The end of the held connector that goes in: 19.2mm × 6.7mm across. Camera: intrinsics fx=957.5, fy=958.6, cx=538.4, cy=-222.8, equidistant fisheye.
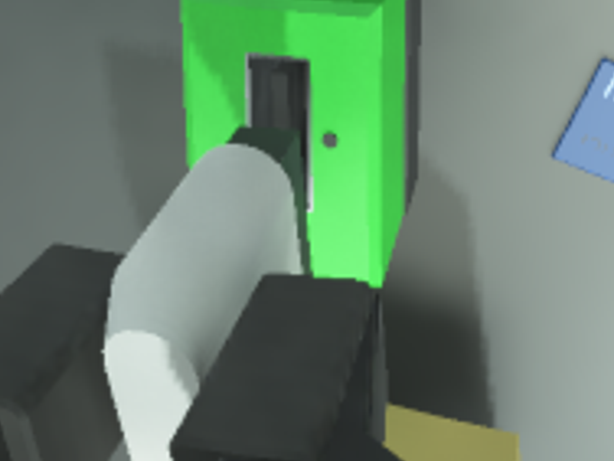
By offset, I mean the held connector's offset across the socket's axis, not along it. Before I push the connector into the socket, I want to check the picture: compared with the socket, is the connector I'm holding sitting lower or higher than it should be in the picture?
lower
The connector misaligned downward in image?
Yes
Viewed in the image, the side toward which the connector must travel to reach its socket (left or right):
Left
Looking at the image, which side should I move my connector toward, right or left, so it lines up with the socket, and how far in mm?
Left, 3 mm
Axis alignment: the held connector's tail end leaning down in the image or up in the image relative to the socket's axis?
down
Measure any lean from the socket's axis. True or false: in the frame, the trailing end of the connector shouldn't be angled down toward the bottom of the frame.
True
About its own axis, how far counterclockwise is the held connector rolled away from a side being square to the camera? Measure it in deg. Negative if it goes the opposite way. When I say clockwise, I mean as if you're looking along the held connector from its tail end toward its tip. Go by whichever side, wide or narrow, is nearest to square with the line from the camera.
28
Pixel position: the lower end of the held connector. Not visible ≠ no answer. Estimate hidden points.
x=276, y=204
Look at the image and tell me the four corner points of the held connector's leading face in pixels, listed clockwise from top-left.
x=238, y=124, x=299, y=128, x=314, y=278, x=257, y=273
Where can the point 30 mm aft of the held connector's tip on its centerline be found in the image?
x=189, y=371
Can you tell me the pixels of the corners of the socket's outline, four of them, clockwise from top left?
x=248, y=55, x=306, y=61, x=309, y=209, x=254, y=202
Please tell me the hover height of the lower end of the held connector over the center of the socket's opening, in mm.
13 mm
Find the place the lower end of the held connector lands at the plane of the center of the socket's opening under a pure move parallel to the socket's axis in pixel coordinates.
x=304, y=157
